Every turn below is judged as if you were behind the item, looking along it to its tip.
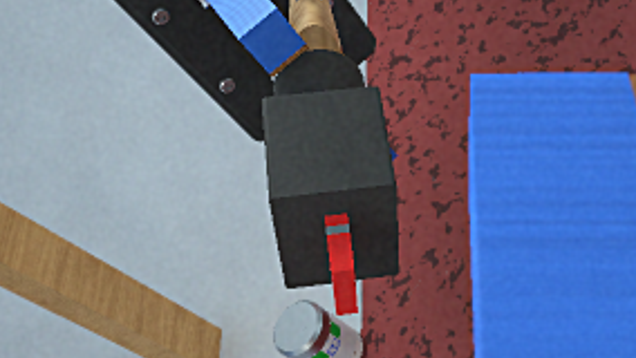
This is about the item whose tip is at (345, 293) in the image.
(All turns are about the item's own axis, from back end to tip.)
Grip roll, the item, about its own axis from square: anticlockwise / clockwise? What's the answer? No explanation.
Anticlockwise
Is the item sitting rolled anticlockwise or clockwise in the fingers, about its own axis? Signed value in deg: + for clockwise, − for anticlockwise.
-25.5
